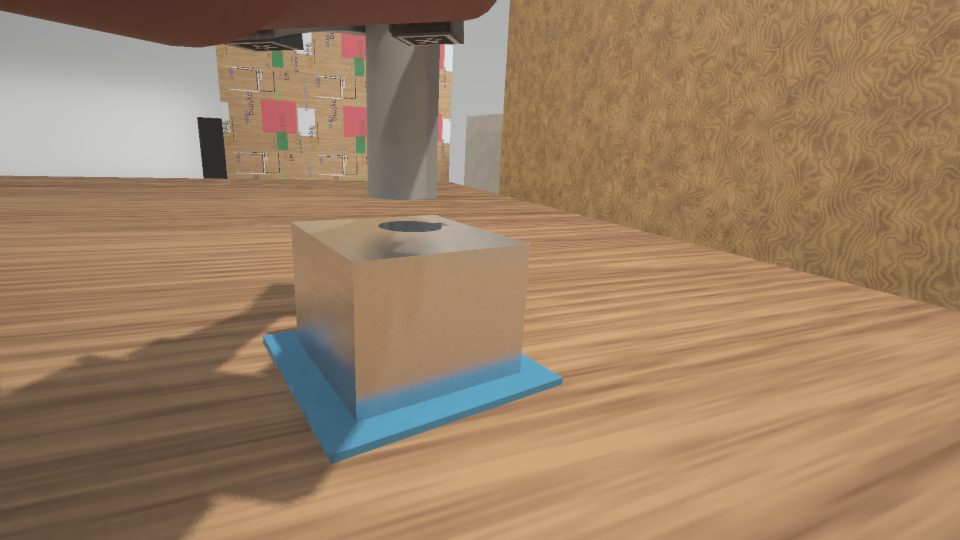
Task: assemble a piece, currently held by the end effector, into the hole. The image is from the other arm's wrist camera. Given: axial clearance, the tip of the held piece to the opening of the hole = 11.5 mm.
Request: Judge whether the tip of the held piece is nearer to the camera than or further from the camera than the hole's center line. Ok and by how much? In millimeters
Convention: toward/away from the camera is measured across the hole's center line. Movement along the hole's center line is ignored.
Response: Can't tell exactly from this view: somewhere between 6 mm further and 16 mm further. I'd look again from closer, or from another side.

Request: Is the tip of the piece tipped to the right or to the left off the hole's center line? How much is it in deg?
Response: 0°

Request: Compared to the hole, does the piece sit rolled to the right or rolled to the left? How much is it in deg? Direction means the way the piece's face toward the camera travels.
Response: 27° left

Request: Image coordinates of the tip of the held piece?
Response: (397, 196)

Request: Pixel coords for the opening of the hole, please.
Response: (410, 226)

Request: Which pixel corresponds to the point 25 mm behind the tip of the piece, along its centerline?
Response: (397, 138)

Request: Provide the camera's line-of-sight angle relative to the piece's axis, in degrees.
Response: 83

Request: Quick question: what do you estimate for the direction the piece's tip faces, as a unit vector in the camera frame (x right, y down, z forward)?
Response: [-0.05, 0.96, 0.26]

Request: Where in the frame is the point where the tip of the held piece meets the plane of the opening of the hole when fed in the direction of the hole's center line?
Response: (397, 221)
